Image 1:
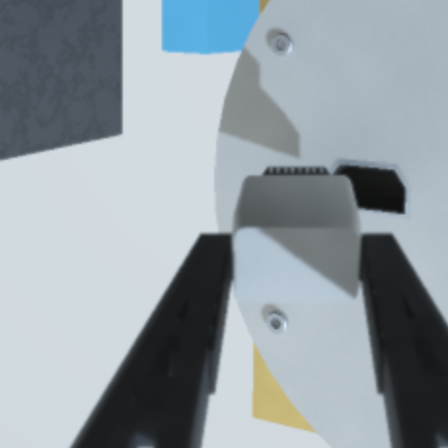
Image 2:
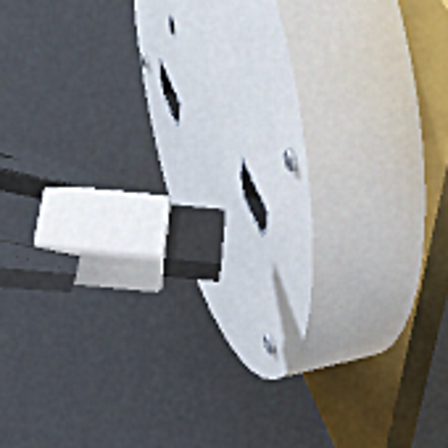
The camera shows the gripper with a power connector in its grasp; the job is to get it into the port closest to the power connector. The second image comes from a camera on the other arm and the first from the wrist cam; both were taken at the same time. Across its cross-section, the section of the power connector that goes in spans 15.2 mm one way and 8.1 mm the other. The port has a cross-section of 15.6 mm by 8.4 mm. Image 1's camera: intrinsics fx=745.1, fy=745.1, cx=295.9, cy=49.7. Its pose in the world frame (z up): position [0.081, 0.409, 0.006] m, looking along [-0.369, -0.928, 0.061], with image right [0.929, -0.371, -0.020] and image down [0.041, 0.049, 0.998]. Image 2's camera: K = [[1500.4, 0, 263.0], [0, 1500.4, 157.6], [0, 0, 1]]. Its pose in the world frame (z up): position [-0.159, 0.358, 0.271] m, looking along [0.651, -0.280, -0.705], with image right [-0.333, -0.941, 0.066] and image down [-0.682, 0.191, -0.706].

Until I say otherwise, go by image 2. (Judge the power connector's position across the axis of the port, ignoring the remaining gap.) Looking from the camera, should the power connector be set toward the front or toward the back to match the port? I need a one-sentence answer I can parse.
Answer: It should be set toward the back.
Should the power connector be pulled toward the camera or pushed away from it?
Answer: pushed
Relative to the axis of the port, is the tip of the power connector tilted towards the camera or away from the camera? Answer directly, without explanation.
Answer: towards
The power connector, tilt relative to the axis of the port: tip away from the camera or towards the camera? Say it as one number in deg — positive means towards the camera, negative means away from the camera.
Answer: 13.0
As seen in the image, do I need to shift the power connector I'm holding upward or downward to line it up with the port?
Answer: upward
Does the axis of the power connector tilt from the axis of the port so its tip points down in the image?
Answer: yes
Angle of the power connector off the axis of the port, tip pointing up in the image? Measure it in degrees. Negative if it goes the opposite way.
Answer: -17.7
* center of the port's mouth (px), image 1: [366, 188]
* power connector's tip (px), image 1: [296, 188]
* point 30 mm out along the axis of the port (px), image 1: [311, 231]
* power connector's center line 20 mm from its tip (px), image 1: [296, 223]
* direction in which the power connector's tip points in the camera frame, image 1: [0.00, -0.09, 1.00]
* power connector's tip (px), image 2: [222, 249]
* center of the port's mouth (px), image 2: [253, 199]
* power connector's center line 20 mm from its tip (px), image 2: [125, 240]
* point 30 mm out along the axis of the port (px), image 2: [116, 228]
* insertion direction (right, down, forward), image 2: [0.94, -0.19, 0.28]
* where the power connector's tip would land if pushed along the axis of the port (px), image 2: [269, 239]
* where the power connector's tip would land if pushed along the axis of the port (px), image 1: [315, 176]
